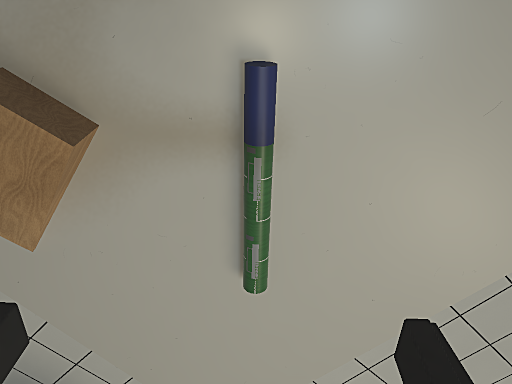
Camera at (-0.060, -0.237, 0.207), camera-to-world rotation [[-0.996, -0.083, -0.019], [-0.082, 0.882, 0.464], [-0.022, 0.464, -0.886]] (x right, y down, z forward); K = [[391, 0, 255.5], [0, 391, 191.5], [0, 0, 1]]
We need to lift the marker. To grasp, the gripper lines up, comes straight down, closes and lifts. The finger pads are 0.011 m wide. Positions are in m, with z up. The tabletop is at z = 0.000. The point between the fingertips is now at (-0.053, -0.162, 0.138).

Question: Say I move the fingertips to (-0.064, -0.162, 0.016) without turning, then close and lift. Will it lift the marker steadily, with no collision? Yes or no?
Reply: No

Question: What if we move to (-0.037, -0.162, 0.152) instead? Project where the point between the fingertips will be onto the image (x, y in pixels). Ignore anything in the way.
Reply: (123, 375)

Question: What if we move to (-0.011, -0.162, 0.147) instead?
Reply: (16, 345)

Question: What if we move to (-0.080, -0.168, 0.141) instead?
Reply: (325, 330)
